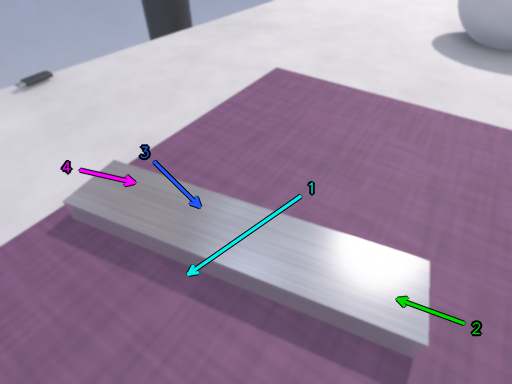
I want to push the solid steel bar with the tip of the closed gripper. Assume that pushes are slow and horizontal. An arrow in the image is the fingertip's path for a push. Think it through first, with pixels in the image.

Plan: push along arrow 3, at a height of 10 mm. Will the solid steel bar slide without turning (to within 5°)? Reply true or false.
Center of mass: [231, 237]
Path: [154, 162] to [199, 206]
Looking along the push, its line passes 1 mm right of the center of mass.
The fingertip meets that side 65° from head-on, so it slides along it, and the force ends up right of the center of mass.
That turns it counterclockwise.
Answer: false
